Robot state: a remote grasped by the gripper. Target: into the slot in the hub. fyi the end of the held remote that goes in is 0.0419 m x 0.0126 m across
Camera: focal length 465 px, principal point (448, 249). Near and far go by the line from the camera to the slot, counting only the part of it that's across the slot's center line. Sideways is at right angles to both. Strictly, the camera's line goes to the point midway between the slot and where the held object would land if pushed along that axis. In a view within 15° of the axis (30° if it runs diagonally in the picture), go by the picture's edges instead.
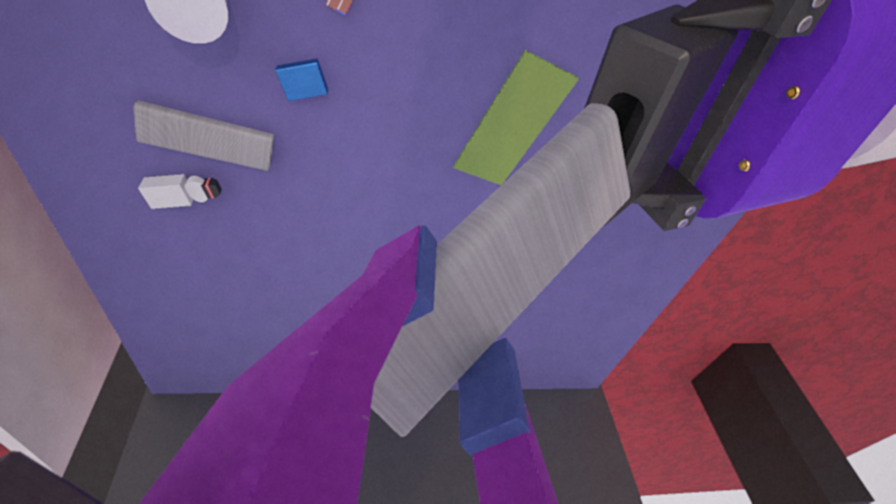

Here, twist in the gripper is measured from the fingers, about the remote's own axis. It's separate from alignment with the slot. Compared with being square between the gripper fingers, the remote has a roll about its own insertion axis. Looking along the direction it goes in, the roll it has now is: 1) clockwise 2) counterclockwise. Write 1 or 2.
1
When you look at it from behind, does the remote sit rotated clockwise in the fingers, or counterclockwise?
clockwise
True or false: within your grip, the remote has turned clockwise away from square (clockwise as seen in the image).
True
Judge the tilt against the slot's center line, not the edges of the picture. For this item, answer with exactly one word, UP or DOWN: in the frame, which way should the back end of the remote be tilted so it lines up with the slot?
UP
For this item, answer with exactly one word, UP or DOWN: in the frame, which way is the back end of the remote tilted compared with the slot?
DOWN
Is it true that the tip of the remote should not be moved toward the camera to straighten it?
Yes
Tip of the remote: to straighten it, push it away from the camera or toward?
Away
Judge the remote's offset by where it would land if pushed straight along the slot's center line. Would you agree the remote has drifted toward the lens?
Yes
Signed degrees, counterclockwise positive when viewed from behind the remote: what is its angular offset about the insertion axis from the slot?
+23
